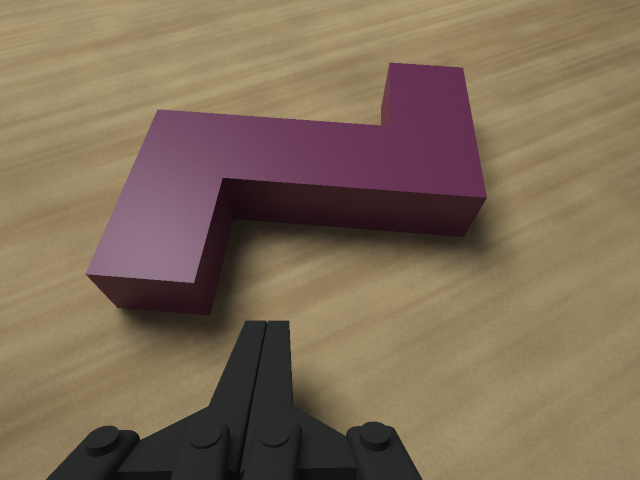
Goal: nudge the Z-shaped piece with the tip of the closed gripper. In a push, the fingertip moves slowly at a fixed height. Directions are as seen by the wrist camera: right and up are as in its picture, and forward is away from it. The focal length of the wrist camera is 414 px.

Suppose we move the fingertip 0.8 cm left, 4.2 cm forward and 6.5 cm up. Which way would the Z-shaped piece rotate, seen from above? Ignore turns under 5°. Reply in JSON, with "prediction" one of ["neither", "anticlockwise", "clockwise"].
{"prediction": "clockwise"}
